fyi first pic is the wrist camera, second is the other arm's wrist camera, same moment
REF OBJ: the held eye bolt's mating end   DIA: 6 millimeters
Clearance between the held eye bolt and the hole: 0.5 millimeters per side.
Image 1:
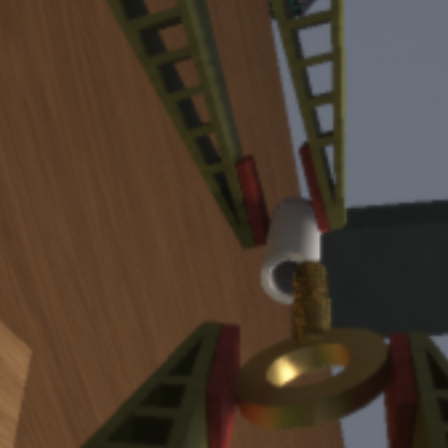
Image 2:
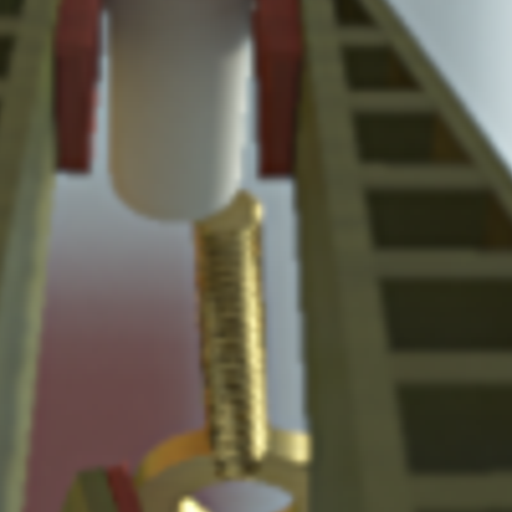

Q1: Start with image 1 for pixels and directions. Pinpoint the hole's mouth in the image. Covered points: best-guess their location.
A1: (289, 278)
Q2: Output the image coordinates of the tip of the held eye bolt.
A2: (310, 274)
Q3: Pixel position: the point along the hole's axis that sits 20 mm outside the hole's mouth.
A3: (282, 335)
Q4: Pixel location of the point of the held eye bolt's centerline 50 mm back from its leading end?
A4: (313, 408)
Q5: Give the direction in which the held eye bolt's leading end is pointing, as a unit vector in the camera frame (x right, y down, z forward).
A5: [-0.02, -0.37, 0.93]
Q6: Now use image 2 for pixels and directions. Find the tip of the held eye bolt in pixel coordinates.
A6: (226, 208)
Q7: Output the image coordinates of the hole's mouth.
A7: (174, 172)
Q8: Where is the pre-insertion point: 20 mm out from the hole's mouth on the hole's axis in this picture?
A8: (170, 314)
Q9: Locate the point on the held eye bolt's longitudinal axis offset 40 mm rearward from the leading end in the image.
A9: (239, 496)
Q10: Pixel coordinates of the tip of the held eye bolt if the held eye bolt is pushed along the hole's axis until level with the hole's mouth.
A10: (228, 186)
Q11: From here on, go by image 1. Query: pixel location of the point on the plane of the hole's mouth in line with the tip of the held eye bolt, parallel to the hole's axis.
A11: (310, 267)
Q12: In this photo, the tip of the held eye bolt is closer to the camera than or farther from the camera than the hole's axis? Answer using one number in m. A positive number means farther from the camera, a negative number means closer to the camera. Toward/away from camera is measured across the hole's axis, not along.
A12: -0.0027
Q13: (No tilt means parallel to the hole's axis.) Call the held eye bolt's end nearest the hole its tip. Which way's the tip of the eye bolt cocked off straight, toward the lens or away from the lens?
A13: Away
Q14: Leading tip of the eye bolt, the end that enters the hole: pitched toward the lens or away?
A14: Away
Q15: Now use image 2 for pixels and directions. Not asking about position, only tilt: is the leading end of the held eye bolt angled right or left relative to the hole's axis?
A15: Left
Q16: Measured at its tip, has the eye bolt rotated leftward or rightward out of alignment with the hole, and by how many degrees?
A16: Leftward, 4°
